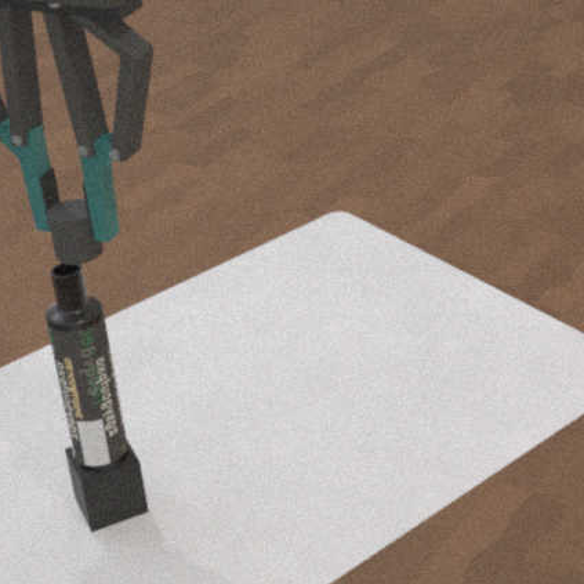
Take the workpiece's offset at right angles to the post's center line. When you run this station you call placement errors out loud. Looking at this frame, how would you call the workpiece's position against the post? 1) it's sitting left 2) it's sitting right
2
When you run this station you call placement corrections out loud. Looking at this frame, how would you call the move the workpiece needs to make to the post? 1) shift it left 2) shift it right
1
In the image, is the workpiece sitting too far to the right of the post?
Yes
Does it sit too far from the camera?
No.
